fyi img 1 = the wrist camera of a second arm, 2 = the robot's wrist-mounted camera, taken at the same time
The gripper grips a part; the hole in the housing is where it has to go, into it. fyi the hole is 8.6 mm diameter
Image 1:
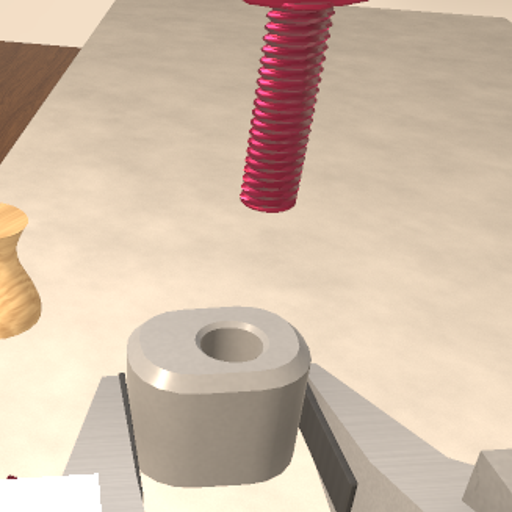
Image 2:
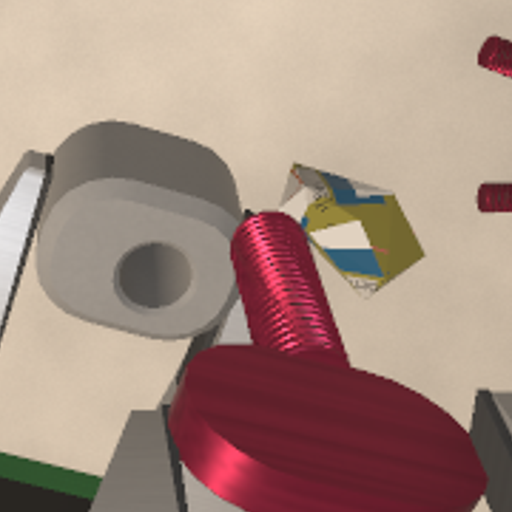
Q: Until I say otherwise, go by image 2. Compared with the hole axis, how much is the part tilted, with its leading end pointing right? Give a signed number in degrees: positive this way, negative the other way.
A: -1

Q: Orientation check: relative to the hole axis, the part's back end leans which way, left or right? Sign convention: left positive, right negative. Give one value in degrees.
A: -1

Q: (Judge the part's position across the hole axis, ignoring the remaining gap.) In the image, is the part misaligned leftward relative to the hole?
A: No

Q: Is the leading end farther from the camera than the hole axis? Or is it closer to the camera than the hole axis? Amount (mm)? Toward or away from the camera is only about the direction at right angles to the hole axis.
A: Closer, 9.1 mm

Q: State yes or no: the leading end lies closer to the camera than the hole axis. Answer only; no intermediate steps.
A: Yes

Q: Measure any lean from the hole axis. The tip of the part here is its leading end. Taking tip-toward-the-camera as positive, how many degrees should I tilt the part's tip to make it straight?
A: -2 degrees

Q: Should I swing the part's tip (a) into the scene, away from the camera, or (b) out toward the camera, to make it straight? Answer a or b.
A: a
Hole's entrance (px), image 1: (231, 340)
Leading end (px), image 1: (267, 201)
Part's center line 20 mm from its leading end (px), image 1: (294, 48)
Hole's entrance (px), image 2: (155, 279)
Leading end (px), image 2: (267, 243)
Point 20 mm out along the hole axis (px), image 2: (163, 369)
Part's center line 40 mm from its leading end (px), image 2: (338, 488)
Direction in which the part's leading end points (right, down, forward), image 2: [0.01, -0.61, 0.79]
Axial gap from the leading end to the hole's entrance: 13.7 mm
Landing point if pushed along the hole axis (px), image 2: (253, 188)
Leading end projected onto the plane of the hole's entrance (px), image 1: (257, 285)
